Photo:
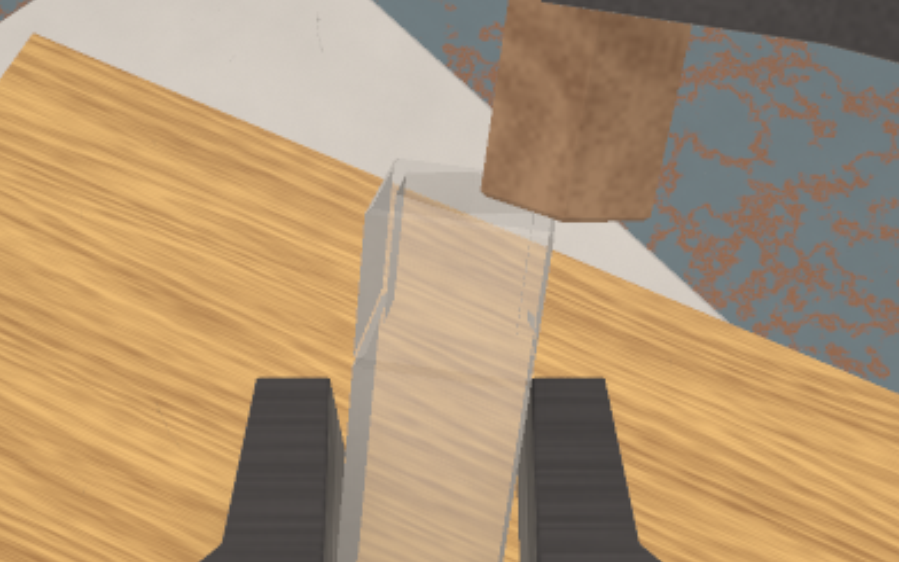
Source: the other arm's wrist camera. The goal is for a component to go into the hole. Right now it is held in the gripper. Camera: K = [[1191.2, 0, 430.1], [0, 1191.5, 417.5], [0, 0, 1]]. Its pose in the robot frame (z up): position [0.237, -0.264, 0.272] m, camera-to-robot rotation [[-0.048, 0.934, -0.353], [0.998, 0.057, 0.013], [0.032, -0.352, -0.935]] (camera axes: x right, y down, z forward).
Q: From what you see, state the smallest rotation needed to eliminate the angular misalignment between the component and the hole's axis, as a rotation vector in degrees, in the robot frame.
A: [1, 0, 1]
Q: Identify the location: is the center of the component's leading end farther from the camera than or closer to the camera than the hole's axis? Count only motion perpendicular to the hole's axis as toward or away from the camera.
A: closer
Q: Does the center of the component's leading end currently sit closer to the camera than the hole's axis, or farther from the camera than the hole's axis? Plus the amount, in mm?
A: closer, 20.3 mm
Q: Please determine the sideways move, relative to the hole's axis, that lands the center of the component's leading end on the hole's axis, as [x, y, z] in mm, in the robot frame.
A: [-15.6, -5.0, -13.8]
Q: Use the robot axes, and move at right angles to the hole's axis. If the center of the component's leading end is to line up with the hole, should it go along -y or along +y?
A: -y
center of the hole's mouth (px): (468, 192)
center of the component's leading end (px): (565, 196)
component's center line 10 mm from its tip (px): (595, 31)
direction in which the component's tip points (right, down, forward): [-0.12, 0.88, 0.45]
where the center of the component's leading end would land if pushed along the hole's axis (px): (549, 292)
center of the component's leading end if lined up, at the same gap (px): (478, 112)
